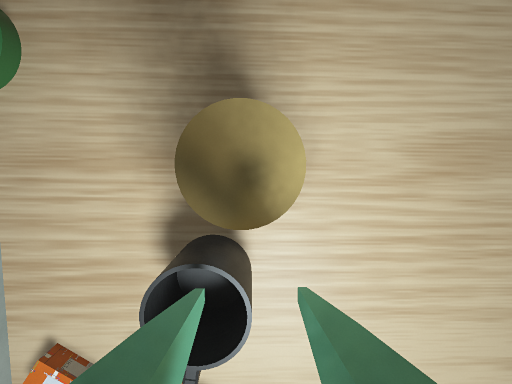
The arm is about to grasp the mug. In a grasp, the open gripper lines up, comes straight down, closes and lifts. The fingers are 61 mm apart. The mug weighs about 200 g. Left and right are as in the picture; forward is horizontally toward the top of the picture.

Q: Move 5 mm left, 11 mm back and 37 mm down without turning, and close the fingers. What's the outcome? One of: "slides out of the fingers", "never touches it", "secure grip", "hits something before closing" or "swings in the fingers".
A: secure grip

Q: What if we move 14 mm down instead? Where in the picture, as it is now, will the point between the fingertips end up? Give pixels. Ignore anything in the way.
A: [251, 284]

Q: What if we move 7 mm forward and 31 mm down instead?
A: [251, 264]
